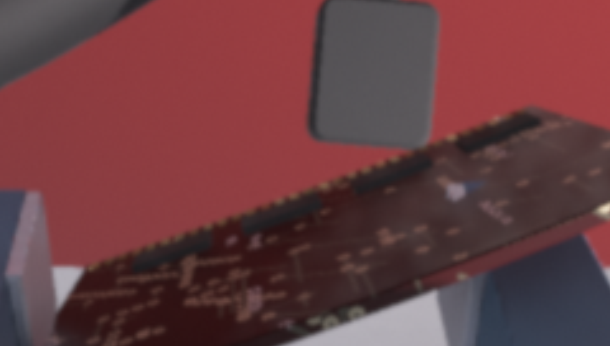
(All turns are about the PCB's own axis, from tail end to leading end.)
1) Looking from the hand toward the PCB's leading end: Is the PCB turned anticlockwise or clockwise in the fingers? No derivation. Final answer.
anticlockwise
